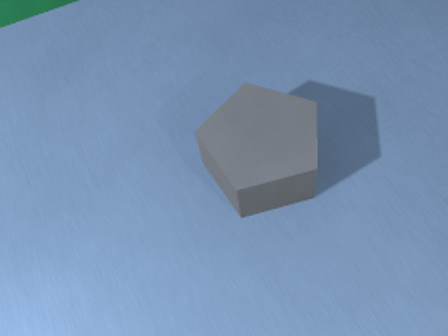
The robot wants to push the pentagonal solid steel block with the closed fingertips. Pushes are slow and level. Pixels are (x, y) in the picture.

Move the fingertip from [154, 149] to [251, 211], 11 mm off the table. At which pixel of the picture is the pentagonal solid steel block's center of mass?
[263, 149]

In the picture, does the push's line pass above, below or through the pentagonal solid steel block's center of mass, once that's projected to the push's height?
Below it

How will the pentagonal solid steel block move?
It slides, and turns counterclockwise by about 15° (seen from above).
